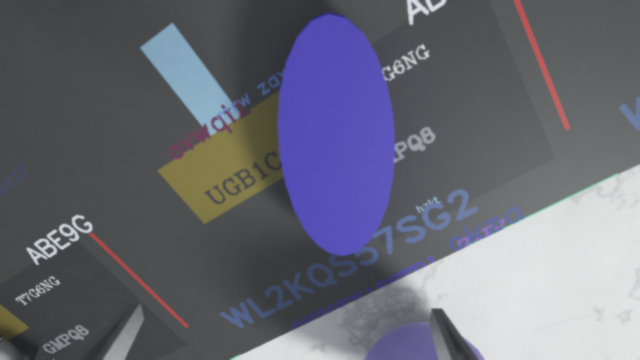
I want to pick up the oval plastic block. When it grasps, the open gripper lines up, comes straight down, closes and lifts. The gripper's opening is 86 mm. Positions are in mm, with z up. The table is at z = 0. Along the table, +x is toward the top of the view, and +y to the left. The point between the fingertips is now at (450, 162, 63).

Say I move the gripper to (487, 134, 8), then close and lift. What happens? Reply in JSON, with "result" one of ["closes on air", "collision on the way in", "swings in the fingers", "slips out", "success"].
{"result": "success"}
